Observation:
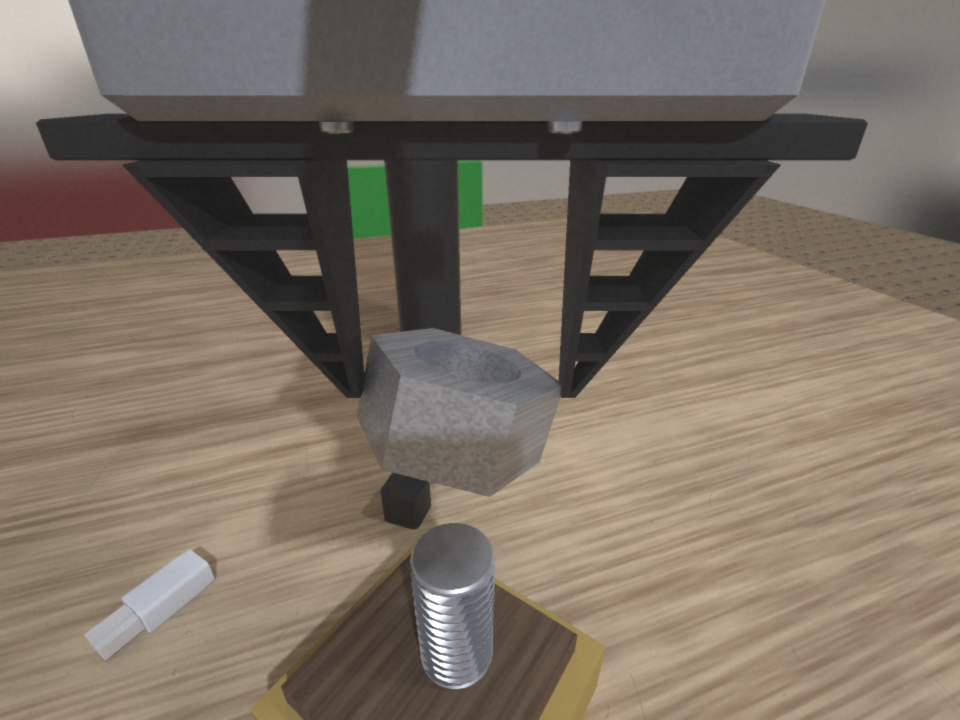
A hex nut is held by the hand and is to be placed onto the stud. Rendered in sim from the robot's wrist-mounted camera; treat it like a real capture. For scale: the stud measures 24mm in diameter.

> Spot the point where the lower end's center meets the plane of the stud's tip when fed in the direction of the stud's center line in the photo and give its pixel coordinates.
(452, 554)

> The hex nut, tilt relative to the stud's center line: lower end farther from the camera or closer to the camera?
closer

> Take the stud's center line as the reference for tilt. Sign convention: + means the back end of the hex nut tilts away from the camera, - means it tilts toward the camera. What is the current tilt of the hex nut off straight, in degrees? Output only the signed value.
+11

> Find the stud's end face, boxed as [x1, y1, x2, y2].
[413, 523, 491, 589]

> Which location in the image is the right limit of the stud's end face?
(491, 551)

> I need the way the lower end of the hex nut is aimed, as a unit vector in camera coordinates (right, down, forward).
[-0.24, 0.93, 0.29]

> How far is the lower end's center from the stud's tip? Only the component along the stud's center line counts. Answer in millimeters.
40 mm

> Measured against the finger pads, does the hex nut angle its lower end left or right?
left

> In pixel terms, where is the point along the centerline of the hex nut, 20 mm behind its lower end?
(467, 361)

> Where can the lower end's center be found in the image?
(447, 440)

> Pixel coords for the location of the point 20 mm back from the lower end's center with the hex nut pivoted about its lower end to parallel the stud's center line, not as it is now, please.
(444, 367)

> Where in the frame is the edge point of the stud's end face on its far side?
(451, 523)
